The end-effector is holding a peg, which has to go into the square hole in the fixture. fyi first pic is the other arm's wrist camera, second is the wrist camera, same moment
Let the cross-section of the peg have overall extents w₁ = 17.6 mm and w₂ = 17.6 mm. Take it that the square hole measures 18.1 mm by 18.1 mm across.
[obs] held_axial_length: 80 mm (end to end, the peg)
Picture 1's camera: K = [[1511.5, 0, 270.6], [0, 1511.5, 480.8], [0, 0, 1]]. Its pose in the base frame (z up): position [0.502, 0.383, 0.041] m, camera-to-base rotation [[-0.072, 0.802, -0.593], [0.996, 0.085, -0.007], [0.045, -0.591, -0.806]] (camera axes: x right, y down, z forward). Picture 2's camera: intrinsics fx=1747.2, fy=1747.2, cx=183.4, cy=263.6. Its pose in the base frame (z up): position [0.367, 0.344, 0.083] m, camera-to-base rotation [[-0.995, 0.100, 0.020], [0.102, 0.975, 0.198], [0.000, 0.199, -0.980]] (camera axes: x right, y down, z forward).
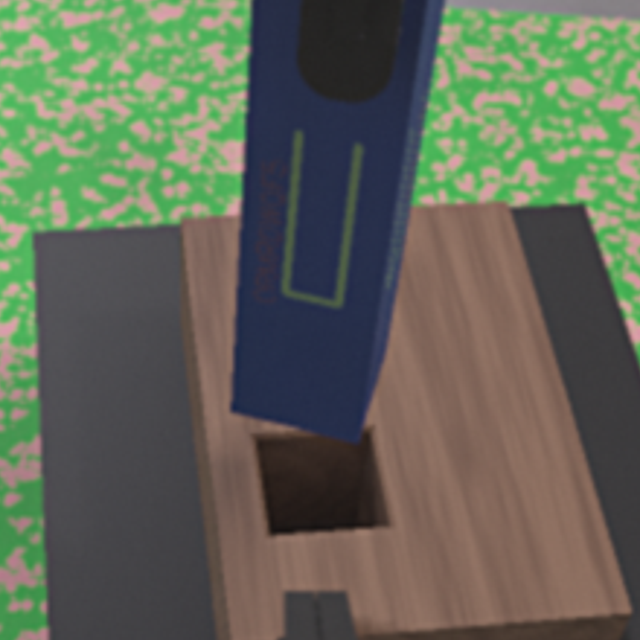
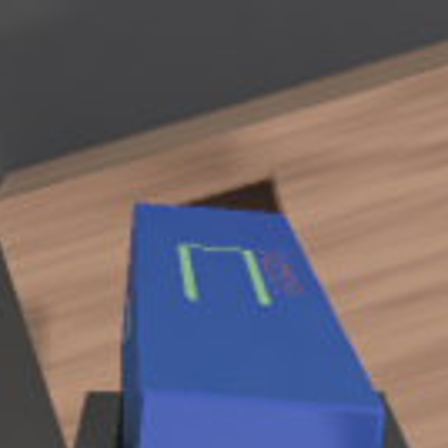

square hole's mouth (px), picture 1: (321, 480)
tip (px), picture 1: (310, 382)
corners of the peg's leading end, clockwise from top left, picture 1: (264, 323), (386, 352), (358, 445), (229, 414)
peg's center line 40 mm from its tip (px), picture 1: (335, 150)
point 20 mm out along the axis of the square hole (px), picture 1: (332, 395)
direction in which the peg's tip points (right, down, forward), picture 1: [-0.05, 0.62, 0.79]
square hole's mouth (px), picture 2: (223, 263)
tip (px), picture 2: (202, 281)
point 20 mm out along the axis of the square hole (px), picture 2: (226, 296)
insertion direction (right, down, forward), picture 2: [0.00, -0.20, 0.98]
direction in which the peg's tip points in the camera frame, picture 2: [-0.03, -0.20, 0.98]
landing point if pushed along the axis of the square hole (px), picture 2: (200, 240)
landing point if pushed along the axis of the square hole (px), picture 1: (298, 492)

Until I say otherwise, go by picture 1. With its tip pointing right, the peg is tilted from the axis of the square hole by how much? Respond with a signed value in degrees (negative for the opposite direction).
-0.3

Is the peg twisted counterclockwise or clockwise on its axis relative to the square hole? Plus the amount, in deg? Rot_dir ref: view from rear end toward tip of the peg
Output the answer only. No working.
clockwise, 22.2 degrees

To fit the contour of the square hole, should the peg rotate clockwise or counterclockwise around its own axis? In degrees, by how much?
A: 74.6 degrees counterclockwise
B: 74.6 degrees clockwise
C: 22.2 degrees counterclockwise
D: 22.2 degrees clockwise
C

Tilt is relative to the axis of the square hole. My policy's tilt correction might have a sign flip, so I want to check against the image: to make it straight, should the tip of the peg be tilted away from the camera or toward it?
The tip should be tilted away from the camera.

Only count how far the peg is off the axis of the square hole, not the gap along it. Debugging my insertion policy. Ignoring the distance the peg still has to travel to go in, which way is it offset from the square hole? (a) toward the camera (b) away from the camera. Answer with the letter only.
a

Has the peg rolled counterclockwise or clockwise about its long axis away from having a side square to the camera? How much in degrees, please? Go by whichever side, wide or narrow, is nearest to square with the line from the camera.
clockwise, 9.5 degrees
